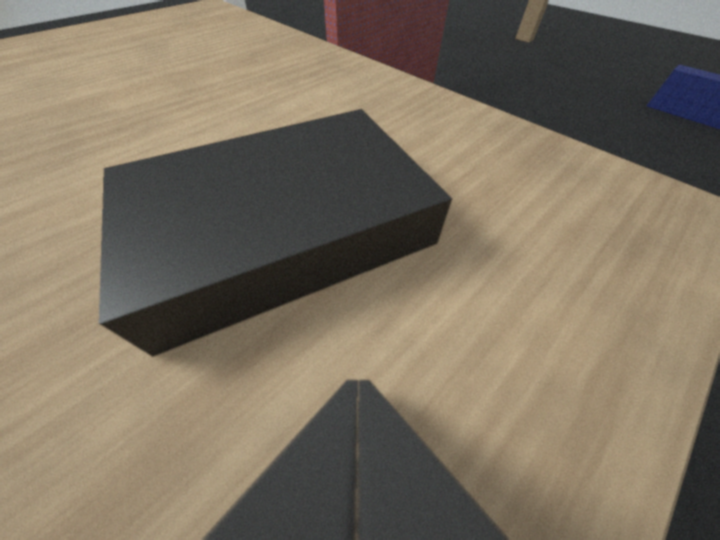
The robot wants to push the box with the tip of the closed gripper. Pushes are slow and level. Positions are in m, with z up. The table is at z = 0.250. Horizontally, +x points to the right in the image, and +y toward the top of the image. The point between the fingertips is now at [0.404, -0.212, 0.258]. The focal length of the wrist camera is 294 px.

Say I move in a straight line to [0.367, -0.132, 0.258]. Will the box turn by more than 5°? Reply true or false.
false

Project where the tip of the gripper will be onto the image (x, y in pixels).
[289, 233]

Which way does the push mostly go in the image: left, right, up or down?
up

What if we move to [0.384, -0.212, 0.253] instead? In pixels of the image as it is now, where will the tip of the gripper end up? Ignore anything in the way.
[306, 397]
